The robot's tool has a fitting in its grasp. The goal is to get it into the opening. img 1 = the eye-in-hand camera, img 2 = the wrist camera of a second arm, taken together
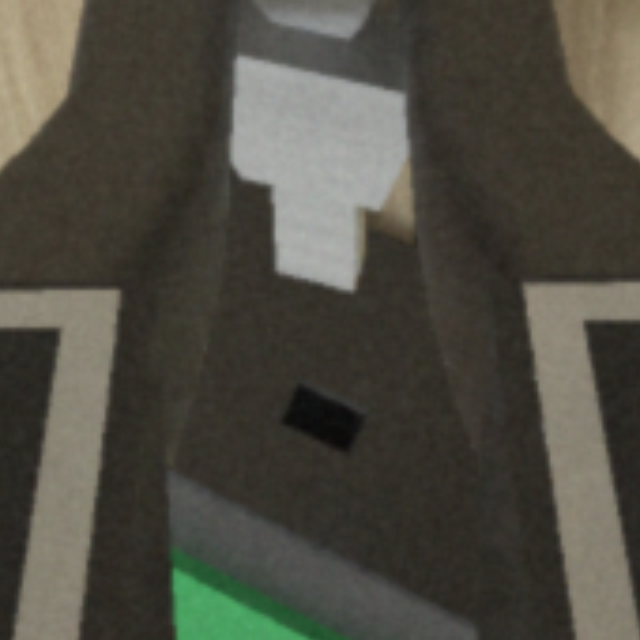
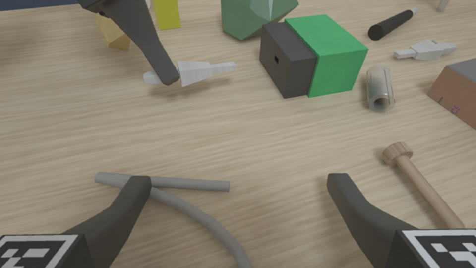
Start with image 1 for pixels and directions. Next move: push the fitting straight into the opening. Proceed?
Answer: No. Turn the fitting 11° clockwise, as seen from its back end. Then guide it straight in.
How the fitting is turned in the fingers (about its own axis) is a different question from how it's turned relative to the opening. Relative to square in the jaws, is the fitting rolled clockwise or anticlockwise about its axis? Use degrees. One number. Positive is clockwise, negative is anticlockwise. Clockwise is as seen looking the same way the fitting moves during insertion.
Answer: 16
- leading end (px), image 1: [321, 262]
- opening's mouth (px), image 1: [322, 416]
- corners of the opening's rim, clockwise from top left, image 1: [299, 381], [364, 412], [347, 451], [280, 419]
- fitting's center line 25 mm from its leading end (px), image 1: [318, 28]
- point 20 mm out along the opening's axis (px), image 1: [320, 277]
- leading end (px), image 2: [234, 65]
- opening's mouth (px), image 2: [276, 59]
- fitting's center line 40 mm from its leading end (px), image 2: [151, 77]
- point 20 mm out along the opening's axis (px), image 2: [238, 65]
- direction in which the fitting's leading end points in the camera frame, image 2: [0.96, -0.19, 0.21]
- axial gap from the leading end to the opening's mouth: 22.0 mm
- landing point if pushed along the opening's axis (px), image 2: [276, 59]
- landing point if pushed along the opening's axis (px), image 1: [323, 415]
